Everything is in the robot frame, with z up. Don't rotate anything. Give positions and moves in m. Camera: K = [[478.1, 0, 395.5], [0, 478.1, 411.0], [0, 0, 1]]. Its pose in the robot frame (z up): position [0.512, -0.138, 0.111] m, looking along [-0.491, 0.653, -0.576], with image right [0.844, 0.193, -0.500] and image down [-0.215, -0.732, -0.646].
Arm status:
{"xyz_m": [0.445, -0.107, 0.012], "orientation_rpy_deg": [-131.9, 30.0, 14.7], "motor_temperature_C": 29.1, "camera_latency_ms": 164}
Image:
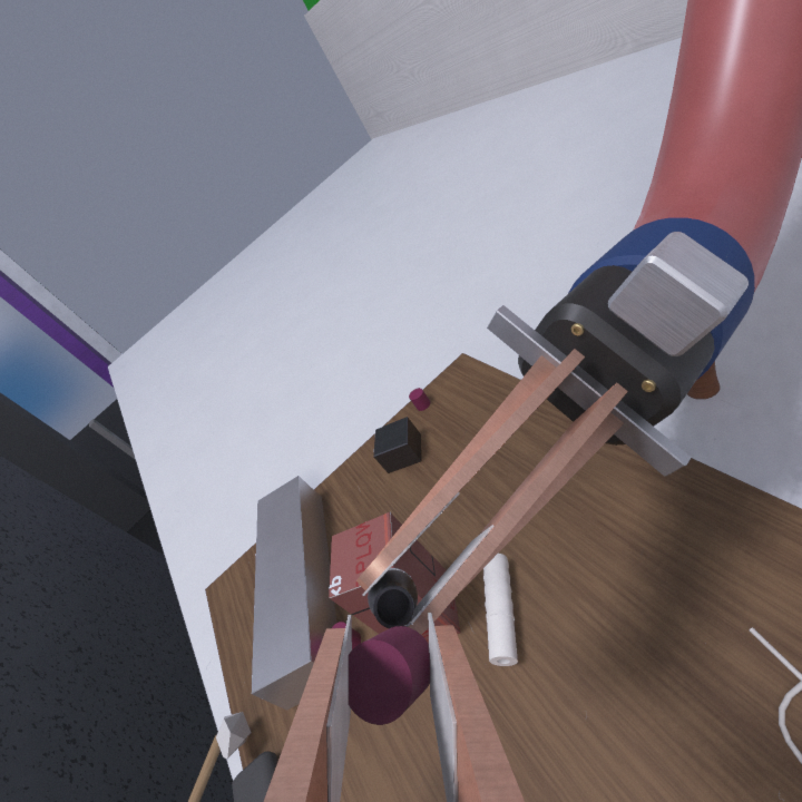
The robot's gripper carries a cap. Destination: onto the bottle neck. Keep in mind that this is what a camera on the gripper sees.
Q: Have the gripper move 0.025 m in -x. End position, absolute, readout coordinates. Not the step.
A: [0.420, -0.107, 0.012]

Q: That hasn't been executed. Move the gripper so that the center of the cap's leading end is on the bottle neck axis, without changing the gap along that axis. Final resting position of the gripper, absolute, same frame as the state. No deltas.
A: [0.444, -0.098, 0.018]
